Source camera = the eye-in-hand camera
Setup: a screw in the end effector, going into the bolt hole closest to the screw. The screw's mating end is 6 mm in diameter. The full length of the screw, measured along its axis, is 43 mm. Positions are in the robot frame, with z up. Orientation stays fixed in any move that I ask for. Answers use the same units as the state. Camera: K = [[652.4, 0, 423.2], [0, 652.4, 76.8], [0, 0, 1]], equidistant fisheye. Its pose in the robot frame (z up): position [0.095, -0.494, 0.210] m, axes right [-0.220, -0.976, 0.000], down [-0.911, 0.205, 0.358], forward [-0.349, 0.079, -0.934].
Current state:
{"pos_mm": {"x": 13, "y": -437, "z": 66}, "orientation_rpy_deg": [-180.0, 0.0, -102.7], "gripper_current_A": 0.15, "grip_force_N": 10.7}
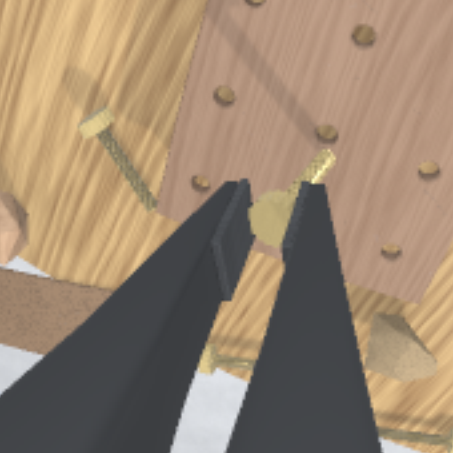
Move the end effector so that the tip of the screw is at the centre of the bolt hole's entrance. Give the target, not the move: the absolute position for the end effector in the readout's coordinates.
{"x": 19, "y": -438, "z": 63}
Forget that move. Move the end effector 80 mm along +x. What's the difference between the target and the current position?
{"x": 80, "y": 0, "z": 0}
